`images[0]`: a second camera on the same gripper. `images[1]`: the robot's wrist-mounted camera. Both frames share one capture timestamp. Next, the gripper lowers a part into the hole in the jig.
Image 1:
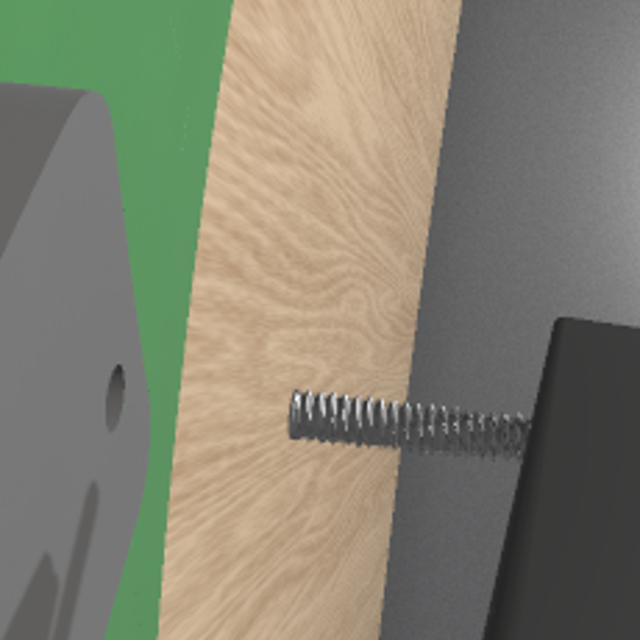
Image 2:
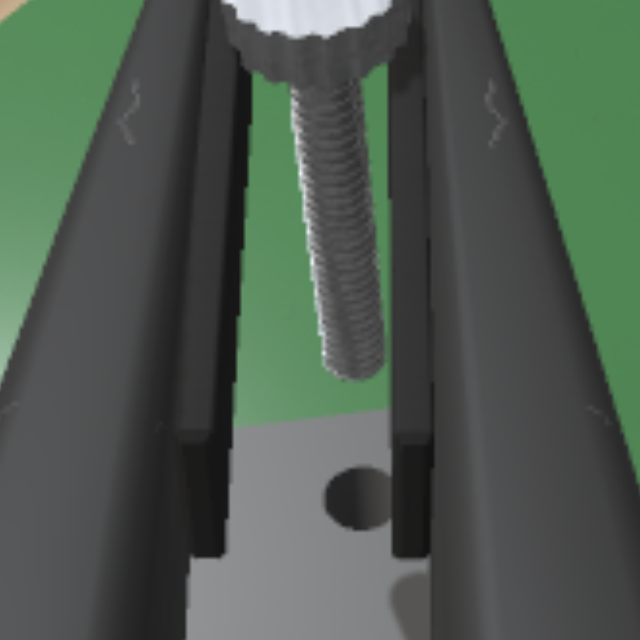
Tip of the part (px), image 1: (292, 414)
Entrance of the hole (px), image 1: (115, 398)
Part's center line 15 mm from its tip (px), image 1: (450, 431)
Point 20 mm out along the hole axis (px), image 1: (320, 426)
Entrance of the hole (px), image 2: (362, 498)
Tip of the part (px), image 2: (355, 358)
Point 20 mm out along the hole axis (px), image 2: (353, 346)
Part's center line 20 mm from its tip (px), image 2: (335, 180)
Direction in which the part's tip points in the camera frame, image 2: [0.06, 0.74, 0.66]
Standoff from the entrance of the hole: 17 mm
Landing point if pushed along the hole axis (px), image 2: (362, 486)
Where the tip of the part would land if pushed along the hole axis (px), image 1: (118, 390)
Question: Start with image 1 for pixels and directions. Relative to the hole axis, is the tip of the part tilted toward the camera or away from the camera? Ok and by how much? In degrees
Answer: Away, 2 degrees
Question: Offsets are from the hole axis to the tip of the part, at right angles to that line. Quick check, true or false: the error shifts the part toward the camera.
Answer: False
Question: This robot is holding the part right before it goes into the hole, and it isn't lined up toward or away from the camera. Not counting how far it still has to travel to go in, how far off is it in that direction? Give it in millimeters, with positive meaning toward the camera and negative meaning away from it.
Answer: -1 mm
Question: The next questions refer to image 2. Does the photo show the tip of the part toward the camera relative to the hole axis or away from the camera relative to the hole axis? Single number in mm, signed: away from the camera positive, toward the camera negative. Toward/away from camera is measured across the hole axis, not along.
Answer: +1
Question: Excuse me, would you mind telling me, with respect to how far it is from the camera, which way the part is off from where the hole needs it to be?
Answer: Too far from the camera
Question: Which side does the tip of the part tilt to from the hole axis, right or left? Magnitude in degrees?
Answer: Right, 2 degrees
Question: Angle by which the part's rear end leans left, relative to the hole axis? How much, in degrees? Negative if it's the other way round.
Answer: +2
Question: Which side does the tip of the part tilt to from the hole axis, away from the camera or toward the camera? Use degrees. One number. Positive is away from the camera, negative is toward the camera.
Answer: +1
